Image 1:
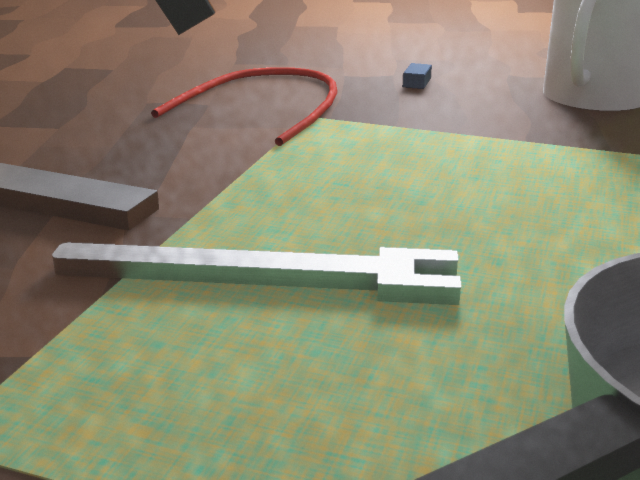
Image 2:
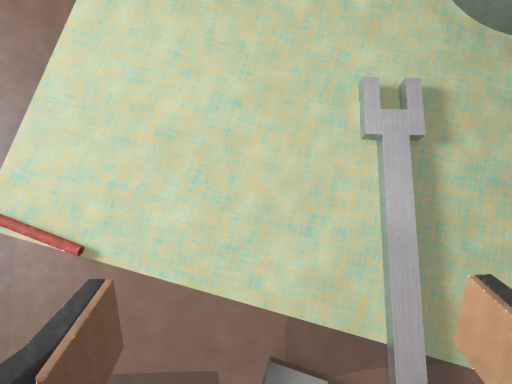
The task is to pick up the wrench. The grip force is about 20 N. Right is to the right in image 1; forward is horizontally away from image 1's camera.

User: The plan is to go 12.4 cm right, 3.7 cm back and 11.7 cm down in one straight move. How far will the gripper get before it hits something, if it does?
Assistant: About 16.2 cm
